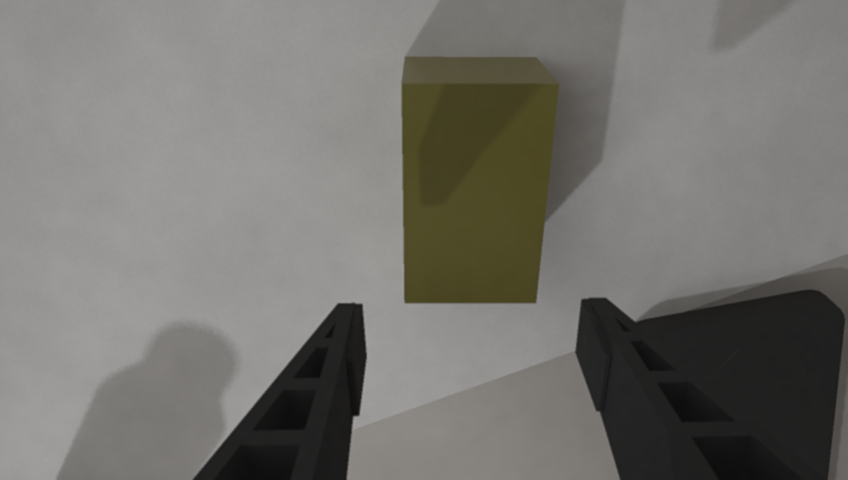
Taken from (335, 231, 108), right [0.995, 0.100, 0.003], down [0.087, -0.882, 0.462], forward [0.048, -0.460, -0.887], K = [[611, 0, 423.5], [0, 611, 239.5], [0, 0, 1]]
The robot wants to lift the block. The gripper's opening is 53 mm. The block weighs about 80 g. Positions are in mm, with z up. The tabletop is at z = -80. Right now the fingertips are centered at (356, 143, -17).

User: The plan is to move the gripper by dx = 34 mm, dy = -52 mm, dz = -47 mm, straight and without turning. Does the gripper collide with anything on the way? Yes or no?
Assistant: No

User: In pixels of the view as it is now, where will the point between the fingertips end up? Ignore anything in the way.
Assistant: (537, 374)

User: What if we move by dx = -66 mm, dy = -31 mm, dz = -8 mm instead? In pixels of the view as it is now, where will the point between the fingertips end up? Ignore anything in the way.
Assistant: (220, 384)

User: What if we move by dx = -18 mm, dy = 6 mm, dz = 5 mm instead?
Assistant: (401, 314)
